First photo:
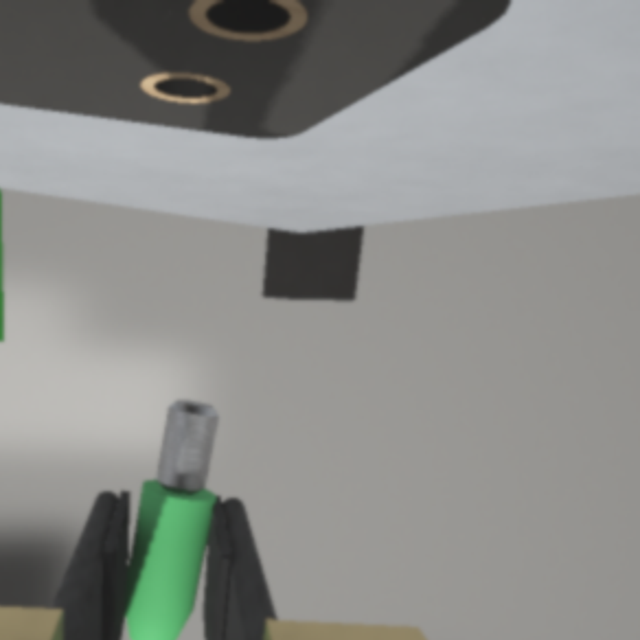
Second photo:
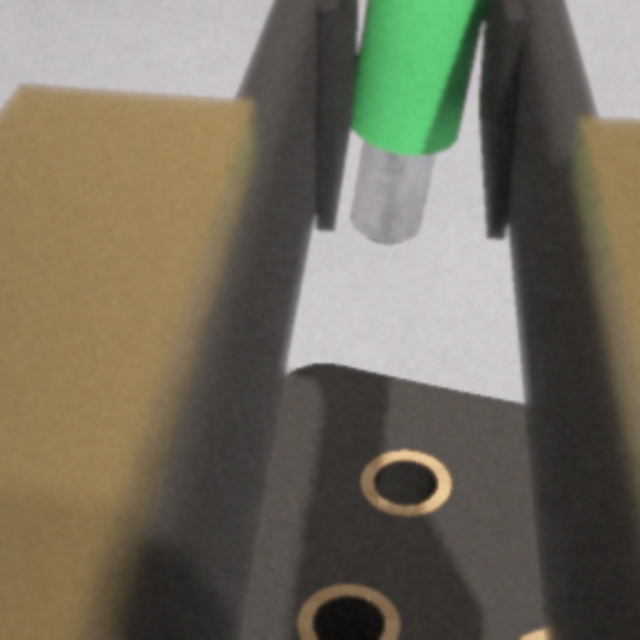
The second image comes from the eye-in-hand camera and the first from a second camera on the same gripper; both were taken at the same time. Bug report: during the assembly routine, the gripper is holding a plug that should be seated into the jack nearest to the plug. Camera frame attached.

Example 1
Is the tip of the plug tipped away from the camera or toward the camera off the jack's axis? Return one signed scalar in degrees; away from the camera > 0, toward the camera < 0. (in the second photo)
+1
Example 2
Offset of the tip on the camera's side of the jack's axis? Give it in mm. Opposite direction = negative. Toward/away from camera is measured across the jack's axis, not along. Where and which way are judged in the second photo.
-0.2
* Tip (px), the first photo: [195, 403]
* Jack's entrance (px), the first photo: [185, 88]
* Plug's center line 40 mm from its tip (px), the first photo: [152, 635]
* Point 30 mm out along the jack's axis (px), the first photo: [174, 317]
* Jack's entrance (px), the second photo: [406, 482]
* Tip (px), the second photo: [383, 229]
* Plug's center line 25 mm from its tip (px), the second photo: [420, 33]
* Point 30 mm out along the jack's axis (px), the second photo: [413, 316]
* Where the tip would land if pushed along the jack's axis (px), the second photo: [377, 480]
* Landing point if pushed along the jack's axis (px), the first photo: [213, 90]
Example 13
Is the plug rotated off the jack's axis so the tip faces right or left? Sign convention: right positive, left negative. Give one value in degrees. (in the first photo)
+7
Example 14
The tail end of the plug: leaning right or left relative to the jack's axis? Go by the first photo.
Left
